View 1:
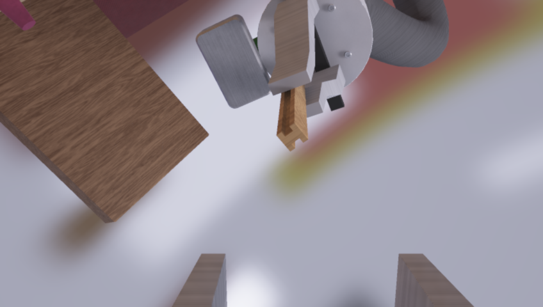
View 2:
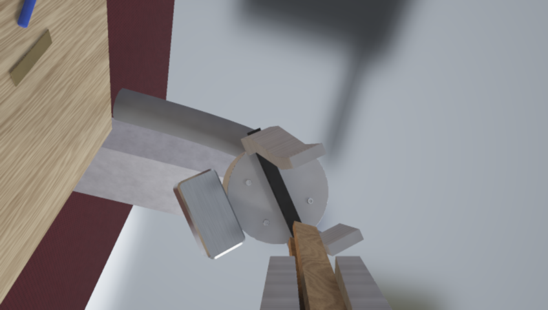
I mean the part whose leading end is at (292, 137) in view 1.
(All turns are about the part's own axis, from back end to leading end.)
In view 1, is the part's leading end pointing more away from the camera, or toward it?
Toward
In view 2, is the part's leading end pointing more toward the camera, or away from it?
Away
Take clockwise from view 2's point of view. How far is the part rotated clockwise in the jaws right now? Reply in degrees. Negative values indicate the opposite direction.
15
